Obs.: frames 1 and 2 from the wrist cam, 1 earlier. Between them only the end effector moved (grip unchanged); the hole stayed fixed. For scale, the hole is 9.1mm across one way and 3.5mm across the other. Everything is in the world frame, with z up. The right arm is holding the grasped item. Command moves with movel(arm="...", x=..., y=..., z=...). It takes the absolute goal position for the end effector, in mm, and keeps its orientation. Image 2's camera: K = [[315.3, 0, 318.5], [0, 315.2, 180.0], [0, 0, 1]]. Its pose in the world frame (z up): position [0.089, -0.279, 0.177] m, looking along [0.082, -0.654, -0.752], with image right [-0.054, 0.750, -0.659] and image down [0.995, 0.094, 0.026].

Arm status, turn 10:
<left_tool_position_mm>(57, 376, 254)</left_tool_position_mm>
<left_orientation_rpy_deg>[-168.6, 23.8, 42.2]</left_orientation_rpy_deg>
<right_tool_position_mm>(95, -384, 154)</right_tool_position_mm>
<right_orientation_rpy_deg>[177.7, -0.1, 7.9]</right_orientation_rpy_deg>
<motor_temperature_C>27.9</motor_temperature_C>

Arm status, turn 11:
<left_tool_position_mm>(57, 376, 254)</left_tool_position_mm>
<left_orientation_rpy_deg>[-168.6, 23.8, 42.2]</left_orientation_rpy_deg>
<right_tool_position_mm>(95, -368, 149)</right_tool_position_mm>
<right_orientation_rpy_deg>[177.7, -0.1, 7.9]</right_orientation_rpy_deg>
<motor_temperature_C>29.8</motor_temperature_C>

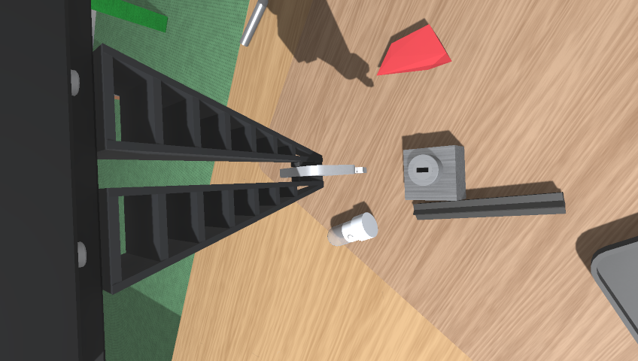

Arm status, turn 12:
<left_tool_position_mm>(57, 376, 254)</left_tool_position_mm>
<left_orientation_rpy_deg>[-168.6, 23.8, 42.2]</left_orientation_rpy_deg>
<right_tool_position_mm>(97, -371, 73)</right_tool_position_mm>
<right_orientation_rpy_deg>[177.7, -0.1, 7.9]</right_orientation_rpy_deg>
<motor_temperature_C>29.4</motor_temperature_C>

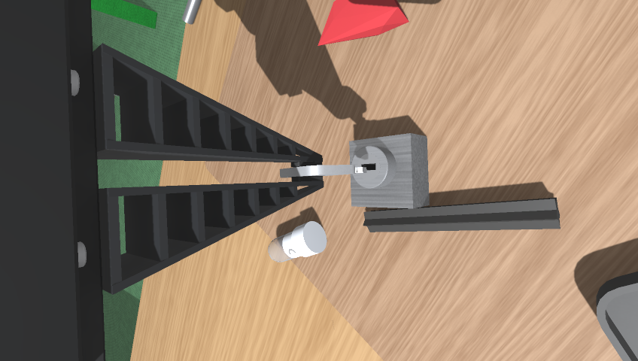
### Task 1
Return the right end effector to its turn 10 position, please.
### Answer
movel(arm="right", x=95, y=-384, z=154)
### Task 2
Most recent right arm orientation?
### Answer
[177.7, -0.1, 7.9]
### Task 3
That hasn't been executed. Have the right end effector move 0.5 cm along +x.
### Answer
movel(arm="right", x=102, y=-371, z=73)
